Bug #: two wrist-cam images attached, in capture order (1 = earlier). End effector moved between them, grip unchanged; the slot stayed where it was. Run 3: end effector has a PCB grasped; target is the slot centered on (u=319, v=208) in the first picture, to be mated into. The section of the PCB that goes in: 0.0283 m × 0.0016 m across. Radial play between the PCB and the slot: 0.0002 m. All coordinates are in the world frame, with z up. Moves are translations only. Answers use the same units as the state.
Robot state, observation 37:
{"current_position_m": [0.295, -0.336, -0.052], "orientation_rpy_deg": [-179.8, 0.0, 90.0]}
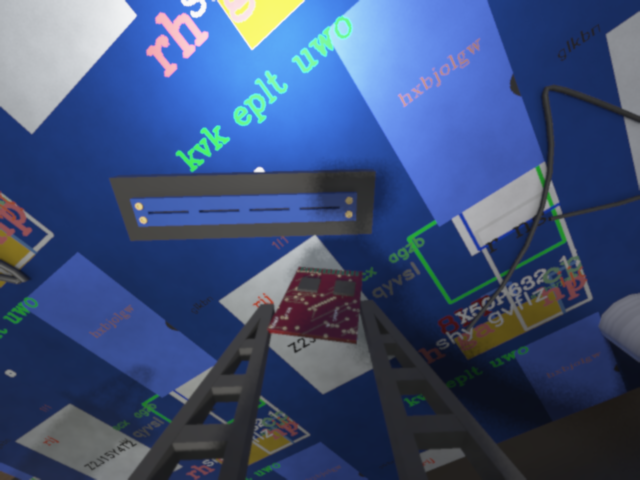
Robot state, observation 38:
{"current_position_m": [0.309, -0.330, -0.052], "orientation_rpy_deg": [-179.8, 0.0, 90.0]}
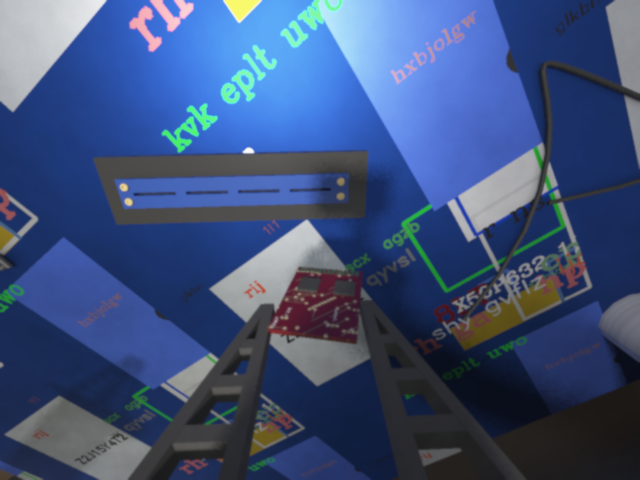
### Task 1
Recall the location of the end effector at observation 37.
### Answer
[0.295, -0.336, -0.052]
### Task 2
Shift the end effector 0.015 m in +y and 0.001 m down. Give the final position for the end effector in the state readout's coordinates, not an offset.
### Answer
[0.309, -0.315, -0.053]
